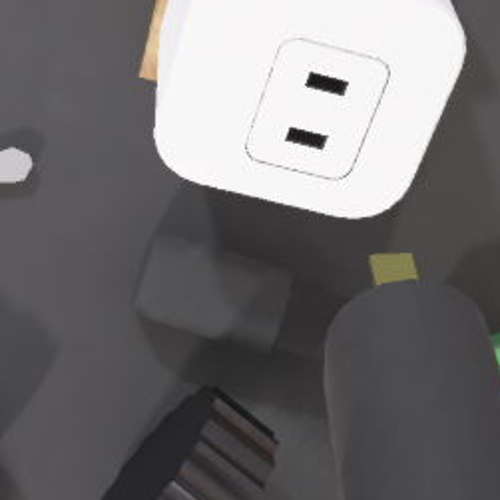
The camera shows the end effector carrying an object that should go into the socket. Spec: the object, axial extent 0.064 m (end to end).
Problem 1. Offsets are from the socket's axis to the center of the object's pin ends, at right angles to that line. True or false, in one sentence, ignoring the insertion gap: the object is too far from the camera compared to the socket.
False, it is not too far from the camera.
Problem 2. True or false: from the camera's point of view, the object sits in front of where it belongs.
True
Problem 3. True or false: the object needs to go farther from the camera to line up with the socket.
True
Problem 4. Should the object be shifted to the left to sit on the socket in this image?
Yes
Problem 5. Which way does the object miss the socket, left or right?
right
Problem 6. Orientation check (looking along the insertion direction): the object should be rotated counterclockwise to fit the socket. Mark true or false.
False
